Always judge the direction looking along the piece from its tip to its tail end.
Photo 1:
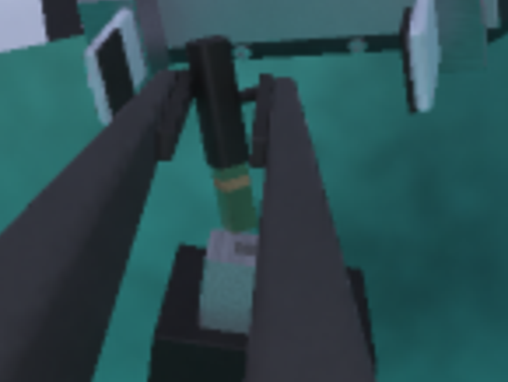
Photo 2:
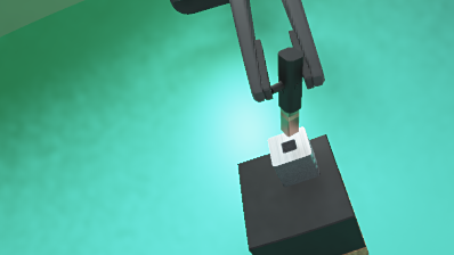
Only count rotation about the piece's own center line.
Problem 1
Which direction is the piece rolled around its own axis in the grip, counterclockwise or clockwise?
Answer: clockwise
